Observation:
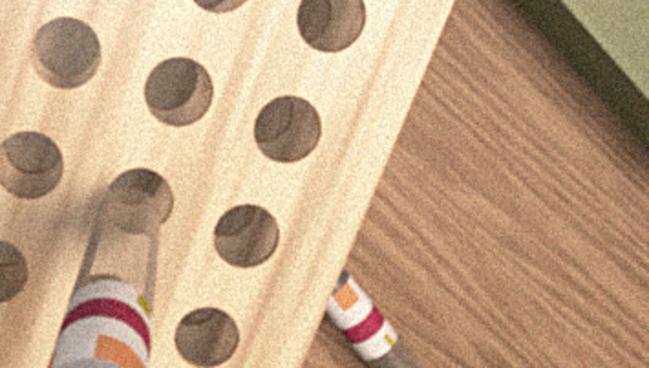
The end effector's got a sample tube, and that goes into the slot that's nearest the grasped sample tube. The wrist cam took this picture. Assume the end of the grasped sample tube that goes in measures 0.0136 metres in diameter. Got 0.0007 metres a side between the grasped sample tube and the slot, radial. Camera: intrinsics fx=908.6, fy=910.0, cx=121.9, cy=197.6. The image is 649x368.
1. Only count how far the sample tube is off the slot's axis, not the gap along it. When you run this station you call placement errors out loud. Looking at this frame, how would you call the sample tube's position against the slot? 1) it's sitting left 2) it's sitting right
1
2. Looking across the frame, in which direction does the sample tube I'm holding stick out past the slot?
To the left.
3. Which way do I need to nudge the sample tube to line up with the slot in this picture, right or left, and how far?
Right, 3 mm
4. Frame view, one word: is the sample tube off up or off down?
down
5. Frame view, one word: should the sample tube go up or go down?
up
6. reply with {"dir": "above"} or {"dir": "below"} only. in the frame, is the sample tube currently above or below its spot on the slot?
{"dir": "below"}
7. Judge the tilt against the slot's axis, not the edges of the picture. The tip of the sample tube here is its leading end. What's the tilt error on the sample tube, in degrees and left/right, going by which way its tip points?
7° right
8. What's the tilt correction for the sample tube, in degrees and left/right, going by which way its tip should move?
7° left
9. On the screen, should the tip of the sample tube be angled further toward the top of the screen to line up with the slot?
No
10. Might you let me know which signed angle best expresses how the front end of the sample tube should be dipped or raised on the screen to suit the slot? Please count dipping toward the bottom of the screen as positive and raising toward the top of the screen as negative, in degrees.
+3°
